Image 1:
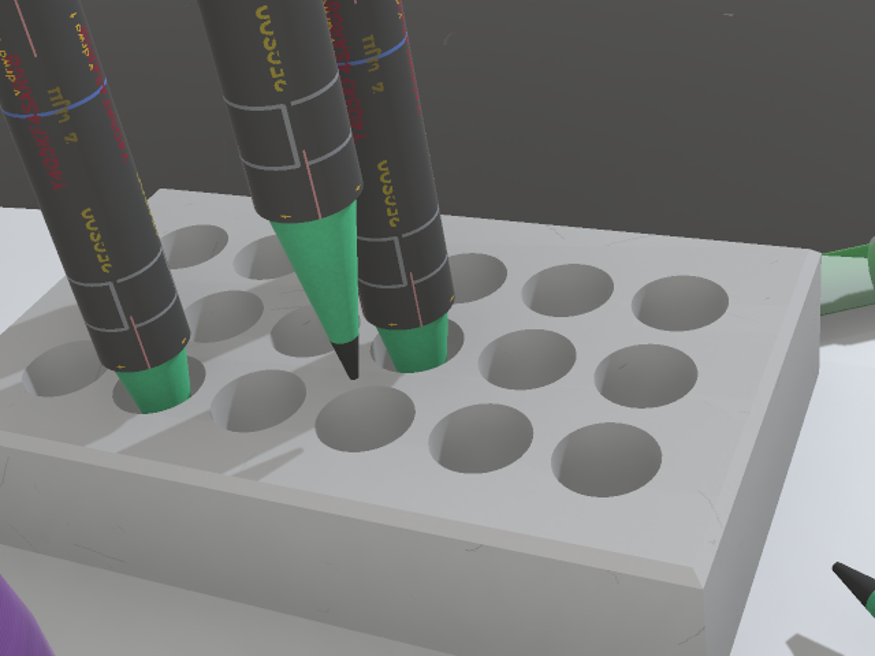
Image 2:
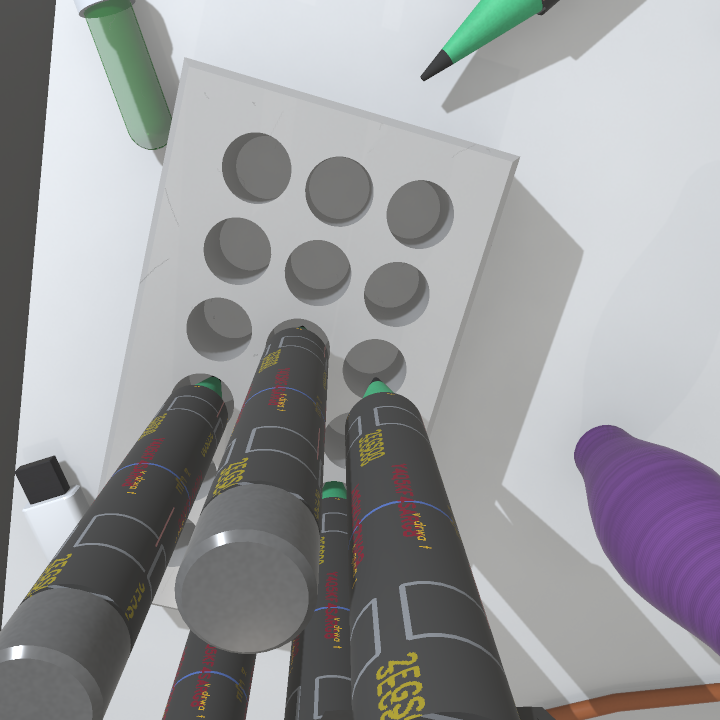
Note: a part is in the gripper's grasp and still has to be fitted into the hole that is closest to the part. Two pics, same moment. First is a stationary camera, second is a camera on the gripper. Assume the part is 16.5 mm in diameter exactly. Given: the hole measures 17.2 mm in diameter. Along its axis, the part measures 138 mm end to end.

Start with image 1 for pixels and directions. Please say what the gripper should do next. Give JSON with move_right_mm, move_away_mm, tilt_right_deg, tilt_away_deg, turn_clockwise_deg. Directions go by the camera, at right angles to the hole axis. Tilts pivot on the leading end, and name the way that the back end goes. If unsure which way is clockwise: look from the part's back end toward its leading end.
{"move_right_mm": 0.1, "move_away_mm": -0.2, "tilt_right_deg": 0, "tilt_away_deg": 0, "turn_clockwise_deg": 0}

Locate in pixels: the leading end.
(354, 376)

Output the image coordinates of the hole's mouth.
(365, 418)

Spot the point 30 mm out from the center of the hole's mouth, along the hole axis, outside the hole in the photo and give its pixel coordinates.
(328, 270)

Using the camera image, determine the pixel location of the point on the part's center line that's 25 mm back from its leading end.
(322, 249)

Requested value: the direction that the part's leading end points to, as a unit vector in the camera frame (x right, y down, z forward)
[0.15, 0.80, 0.58]

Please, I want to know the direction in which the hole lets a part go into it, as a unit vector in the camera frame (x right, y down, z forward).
[0.15, 0.80, 0.58]

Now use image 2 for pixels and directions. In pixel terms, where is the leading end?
(375, 380)

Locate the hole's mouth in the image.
(374, 370)

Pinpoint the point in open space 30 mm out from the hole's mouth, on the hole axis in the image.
(381, 407)

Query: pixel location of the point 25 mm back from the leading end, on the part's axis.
(381, 413)

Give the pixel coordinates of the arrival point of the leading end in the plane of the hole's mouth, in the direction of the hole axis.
(374, 370)

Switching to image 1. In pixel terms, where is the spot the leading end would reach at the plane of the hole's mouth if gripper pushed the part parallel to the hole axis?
(364, 417)

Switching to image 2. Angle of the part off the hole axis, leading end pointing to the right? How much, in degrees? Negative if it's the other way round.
0
